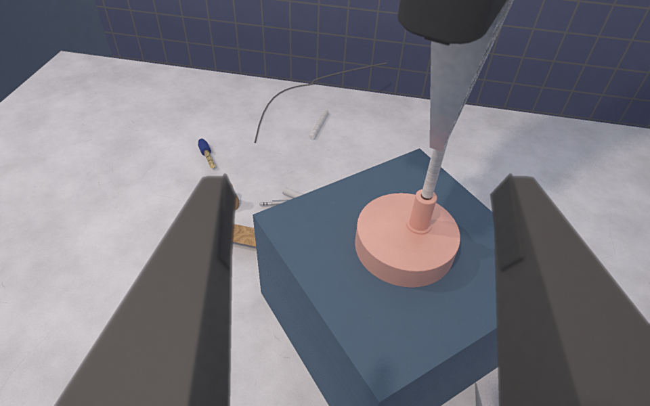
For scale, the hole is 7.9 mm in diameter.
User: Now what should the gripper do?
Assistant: It's lined up and straight, so push it straight in.
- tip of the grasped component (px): x=426, y=195
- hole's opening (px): x=426, y=196
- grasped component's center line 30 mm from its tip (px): x=436, y=161
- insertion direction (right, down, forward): [-0.03, 0.69, 0.72]
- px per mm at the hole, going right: 1.5
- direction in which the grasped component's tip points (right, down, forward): [-0.03, 0.69, 0.72]
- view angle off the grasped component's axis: 47 degrees
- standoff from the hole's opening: 0.11 cm
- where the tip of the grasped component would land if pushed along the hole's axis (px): x=426, y=196
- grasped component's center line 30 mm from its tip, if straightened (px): x=436, y=161
